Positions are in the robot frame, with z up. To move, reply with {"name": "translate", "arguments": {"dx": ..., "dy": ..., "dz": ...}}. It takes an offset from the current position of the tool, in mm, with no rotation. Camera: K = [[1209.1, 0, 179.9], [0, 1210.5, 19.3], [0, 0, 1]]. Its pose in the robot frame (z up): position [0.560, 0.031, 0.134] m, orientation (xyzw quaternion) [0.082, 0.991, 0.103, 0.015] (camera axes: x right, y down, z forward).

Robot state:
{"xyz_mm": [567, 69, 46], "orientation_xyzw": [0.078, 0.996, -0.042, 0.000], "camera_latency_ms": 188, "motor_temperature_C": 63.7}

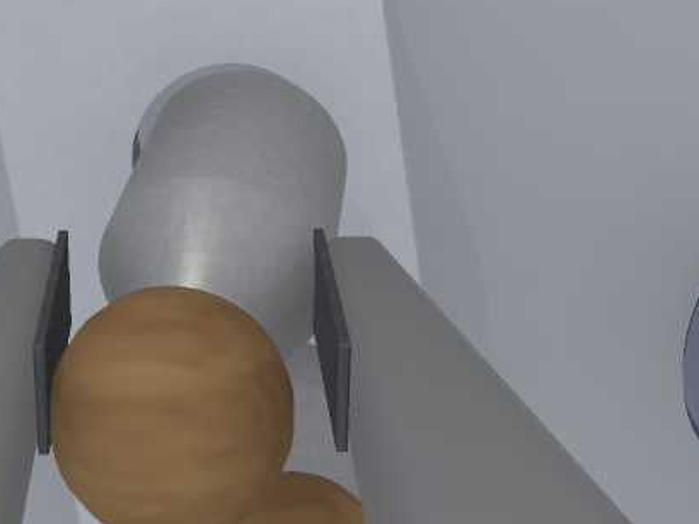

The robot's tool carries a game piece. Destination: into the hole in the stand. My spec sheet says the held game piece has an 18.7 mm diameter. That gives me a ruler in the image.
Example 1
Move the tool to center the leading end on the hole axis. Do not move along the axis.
{"name": "translate", "arguments": {"dx": 2, "dy": 1, "dz": 0}}

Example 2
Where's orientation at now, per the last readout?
[0.078, 0.996, -0.042, 0.000]

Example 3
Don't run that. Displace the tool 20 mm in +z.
{"name": "translate", "arguments": {"dx": 0, "dy": 0, "dz": 20}}
